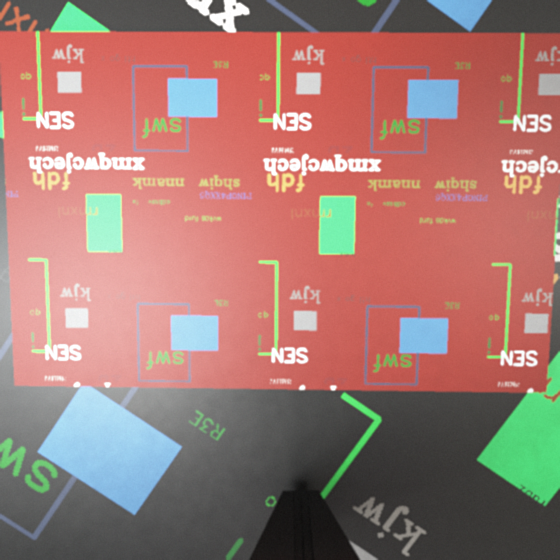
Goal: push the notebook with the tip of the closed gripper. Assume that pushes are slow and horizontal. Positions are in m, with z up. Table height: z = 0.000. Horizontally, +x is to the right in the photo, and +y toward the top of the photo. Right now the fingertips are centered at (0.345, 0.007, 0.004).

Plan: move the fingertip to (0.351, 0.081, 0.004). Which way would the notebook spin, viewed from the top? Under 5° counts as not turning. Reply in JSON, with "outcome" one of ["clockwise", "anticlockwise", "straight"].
{"outcome": "anticlockwise"}

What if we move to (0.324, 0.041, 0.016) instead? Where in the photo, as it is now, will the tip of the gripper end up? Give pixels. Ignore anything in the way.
(213, 405)

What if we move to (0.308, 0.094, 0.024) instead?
(130, 172)

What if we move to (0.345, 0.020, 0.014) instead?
(302, 488)
